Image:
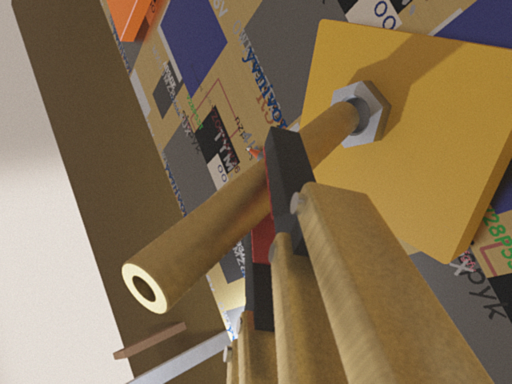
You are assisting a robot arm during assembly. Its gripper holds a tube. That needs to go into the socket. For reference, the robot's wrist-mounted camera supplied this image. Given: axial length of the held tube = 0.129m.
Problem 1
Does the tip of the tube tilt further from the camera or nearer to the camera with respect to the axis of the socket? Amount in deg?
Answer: 13° further
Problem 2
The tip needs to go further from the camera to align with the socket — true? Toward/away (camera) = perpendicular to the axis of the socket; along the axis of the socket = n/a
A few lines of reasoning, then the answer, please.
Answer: Tip at (343, 117), socket at (352, 115)
Gap along the axis ≈ 5.6 mm
Pushed straight in, it lands at (350, 116)
Its miss has a component of 2.6 px further from the camera
Scale that way ≈ 1.68 px/mm
Offset = 2.6 / 1.68 = 1.5 mm
So: no
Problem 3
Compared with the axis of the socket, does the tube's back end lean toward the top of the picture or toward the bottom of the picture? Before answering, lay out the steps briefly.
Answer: Tip at (343, 117)
50 mm back along its center line: (294, 159)
If it were straight, that would be at (266, 127)
The difference has a component of 34.5 px toward the bottom of the picture
At about 2.51 px/mm, that's 34.5 / 2.51 = 13.7 mm
Its back end leans asin(13.7 / 50) = 16° that way, so its tip points toward the top of the picture
So: down
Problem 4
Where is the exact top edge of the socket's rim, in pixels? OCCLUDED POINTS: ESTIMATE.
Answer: (351, 97)
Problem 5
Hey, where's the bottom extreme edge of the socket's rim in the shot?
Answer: (354, 133)
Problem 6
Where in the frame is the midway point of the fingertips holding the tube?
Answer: (269, 170)
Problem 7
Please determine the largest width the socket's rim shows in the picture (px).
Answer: 36
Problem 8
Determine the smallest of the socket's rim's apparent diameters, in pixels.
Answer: 29
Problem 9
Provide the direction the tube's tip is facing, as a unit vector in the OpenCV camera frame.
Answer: [0.55, -0.47, 0.69]
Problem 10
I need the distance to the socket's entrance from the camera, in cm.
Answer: 19.3 cm
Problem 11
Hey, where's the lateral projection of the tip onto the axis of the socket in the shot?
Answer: (345, 116)
